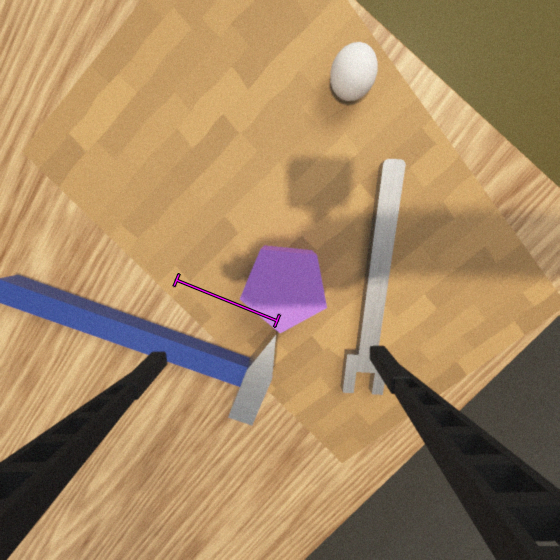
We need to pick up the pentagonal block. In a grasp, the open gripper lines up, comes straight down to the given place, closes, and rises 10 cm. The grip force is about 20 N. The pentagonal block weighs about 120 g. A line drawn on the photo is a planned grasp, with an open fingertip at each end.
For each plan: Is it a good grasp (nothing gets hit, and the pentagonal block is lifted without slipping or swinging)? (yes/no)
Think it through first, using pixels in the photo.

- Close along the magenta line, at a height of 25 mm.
Open fingertips: (176, 280) and (277, 320)
Way in: a finger hits the pentagonal block at (282, 331).
Answer: no
